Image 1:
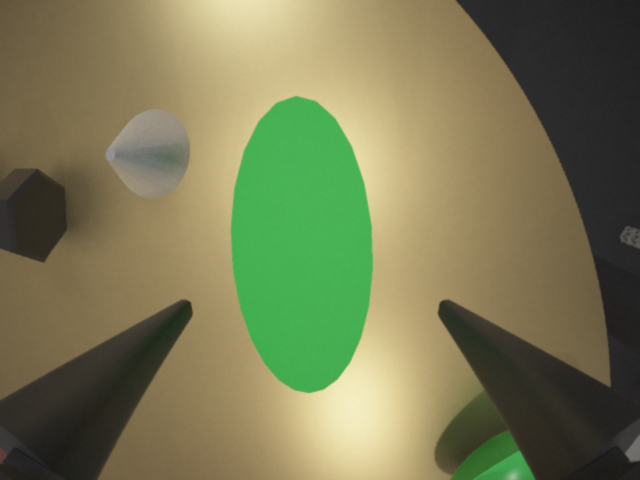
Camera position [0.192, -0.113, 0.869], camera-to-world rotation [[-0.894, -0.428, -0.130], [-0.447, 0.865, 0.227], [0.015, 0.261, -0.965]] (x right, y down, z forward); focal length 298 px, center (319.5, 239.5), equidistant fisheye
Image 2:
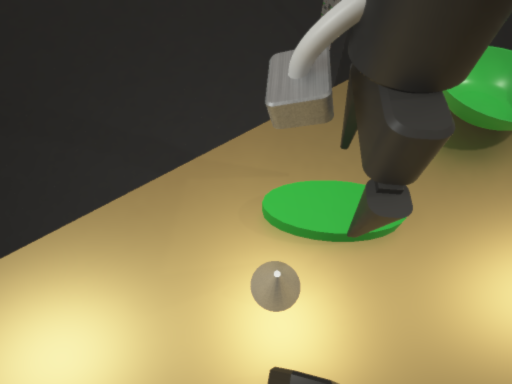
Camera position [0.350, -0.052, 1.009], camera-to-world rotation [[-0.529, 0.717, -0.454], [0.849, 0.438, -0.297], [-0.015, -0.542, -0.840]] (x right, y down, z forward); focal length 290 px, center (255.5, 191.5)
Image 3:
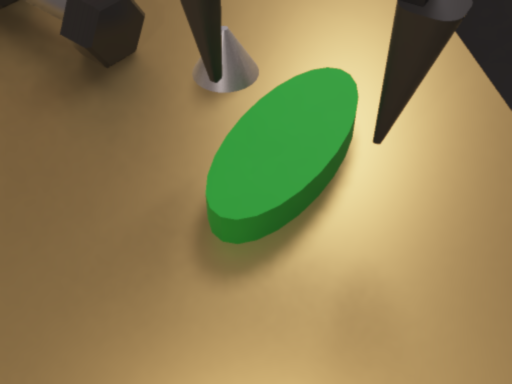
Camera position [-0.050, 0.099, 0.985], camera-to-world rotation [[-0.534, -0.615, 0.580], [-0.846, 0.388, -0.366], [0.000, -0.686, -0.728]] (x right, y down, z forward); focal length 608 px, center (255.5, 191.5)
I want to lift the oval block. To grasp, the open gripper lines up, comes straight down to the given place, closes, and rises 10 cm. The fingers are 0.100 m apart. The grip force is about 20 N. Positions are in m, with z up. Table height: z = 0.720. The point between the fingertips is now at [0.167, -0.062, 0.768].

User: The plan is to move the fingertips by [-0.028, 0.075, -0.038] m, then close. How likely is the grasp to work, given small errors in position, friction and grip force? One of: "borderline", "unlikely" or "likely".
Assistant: unlikely

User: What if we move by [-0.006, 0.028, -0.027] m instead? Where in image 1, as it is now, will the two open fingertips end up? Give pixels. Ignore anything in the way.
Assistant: [207, 329] and [398, 330]

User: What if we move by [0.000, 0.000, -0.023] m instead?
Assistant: [209, 285] and [421, 286]

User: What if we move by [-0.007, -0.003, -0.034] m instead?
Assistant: [230, 278] and [427, 277]

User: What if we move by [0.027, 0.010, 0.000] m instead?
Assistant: [133, 297] and [371, 304]

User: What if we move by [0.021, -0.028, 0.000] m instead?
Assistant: [164, 225] and [433, 225]

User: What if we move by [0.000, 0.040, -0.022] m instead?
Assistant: [188, 346] and [378, 351]
